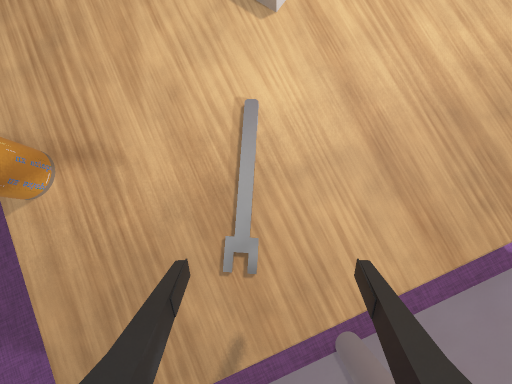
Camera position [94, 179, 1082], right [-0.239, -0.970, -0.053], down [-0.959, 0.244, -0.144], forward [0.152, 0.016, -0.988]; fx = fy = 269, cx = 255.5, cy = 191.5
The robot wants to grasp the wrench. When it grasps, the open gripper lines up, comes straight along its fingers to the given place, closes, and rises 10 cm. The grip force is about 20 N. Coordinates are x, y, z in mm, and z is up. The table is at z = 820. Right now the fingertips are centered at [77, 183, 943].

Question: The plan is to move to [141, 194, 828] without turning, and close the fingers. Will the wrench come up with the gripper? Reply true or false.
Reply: true

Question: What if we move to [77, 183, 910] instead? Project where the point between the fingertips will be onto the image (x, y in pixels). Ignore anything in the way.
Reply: [270, 260]

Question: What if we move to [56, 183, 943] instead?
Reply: [281, 310]
